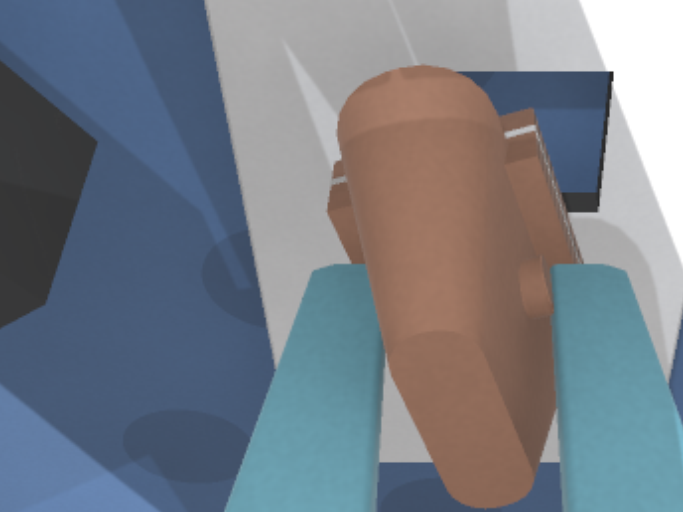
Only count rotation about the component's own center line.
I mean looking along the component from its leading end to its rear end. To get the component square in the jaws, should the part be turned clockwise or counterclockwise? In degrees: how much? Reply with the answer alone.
17.5 deg counterclockwise

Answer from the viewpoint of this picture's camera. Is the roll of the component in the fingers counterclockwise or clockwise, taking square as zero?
counterclockwise

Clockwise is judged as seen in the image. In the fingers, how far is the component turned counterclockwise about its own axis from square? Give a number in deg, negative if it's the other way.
+17.5

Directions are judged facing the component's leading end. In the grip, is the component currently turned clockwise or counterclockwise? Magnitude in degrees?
17.5 deg clockwise
